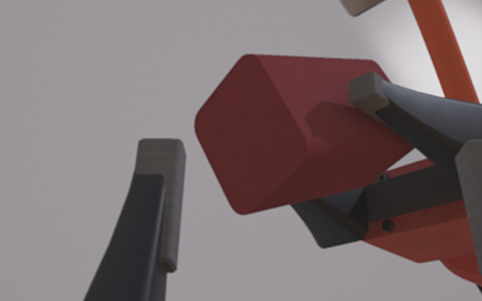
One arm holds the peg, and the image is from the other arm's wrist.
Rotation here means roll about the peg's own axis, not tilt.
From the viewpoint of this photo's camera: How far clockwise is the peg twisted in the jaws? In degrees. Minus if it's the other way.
-17.0
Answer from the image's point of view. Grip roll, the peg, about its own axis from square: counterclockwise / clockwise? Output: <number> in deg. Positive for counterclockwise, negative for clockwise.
17.0
